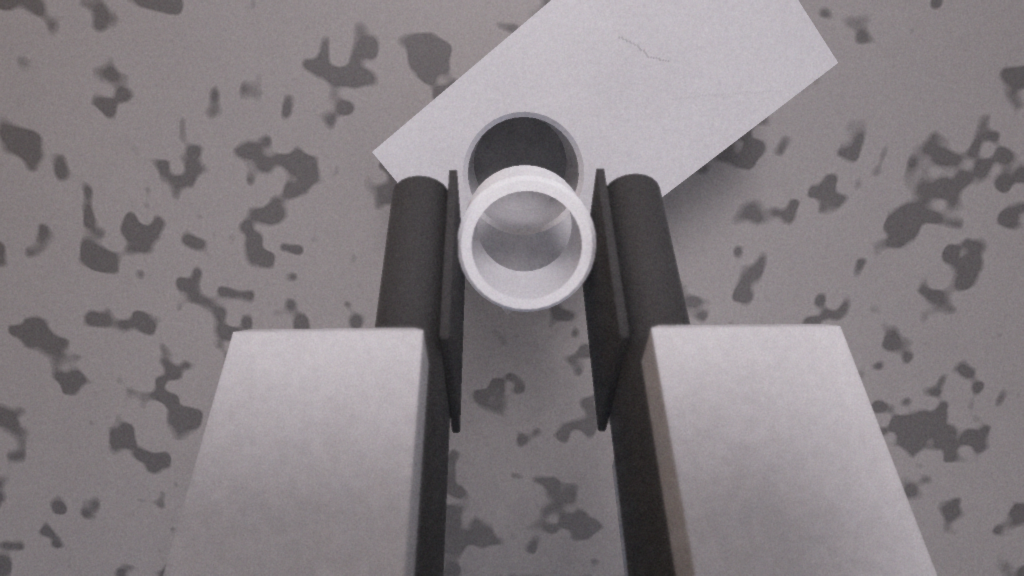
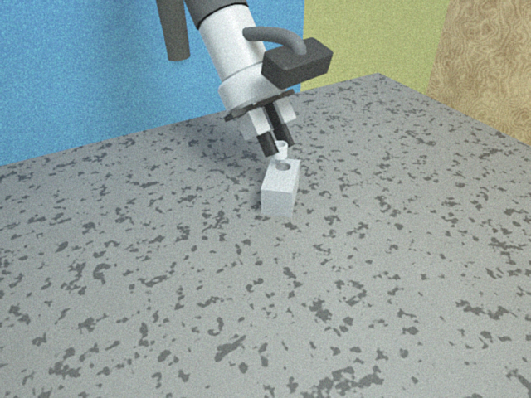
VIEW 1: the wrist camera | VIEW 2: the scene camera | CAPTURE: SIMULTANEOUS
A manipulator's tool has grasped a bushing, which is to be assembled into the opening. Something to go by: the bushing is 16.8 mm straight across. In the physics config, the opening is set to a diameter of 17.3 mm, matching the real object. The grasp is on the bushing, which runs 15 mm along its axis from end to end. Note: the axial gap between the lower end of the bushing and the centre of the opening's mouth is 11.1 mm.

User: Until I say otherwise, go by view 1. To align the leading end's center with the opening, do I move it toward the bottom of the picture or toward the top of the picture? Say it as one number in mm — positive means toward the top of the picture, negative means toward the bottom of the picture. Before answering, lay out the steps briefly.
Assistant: Leading end at (524, 225), opening at (523, 174)
Gap along the axis ≈ 11.1 mm
Pushed straight in, it lands at (522, 214)
Its miss has a component of 39.5 px toward the bottom of the picture
Scale that way ≈ 6.45 px/mm
Offset = 39.5 / 6.45 = 6.1 mm
=> 6.1
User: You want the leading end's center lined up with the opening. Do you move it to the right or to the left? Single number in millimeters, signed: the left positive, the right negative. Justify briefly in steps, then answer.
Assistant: Leading end at (524, 225), opening at (523, 174)
Gap along the axis ≈ 11.1 mm
Pushed straight in, it lands at (522, 214)
Its miss has a component of 0.9 px to the left
Scale that way ≈ 6.43 px/mm
Offset = 0.9 / 6.43 = 0.1 mm
=> -0.1
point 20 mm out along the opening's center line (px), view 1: (527, 188)
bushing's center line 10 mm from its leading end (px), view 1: (525, 238)
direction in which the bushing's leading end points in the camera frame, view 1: [0.01, -0.27, 0.96]
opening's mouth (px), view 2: (283, 166)
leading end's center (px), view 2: (279, 155)
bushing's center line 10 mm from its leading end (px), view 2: (279, 148)
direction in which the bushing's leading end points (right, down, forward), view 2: [0.01, 0.78, 0.62]
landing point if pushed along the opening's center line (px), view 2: (279, 163)
